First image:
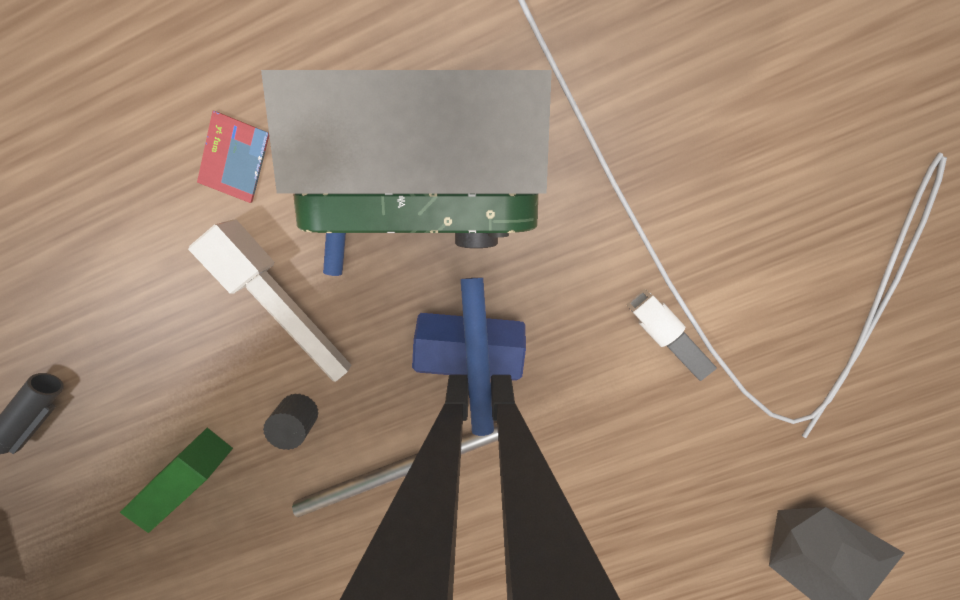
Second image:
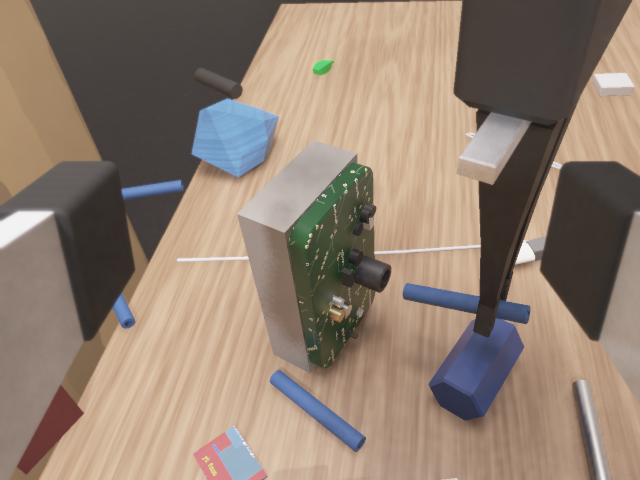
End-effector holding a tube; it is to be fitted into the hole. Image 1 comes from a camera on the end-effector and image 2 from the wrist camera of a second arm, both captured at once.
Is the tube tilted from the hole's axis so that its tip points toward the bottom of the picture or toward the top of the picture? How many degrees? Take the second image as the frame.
10° down

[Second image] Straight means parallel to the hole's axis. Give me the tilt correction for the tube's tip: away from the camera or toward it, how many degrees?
Toward the camera, 7°

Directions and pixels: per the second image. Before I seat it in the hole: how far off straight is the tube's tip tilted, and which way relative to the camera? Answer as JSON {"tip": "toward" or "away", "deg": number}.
{"tip": "away", "deg": 7}
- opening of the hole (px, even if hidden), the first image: (476, 244)
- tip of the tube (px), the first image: (471, 278)
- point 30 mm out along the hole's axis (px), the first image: (476, 322)
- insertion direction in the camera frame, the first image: [0.00, -0.95, -0.30]
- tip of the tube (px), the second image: (406, 291)
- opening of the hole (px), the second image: (385, 279)
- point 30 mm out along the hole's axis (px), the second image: (439, 300)
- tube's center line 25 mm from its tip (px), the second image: (454, 300)
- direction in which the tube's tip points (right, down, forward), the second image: [-0.84, -0.13, 0.52]
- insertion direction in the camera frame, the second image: [-0.84, -0.33, 0.43]
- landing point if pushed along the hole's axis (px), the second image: (383, 282)
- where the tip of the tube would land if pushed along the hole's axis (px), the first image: (471, 244)

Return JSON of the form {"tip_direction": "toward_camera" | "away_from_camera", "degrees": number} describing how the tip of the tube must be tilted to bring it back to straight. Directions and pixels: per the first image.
{"tip_direction": "toward_camera", "degrees": 12}

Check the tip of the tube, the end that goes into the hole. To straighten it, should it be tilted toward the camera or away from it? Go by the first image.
Toward the camera

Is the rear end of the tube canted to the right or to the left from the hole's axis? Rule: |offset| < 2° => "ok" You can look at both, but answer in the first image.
right

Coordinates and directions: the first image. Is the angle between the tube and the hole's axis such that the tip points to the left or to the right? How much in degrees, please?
4° left

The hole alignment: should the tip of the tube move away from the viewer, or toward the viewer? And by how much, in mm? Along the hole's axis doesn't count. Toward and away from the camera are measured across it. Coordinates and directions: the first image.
1 mm toward
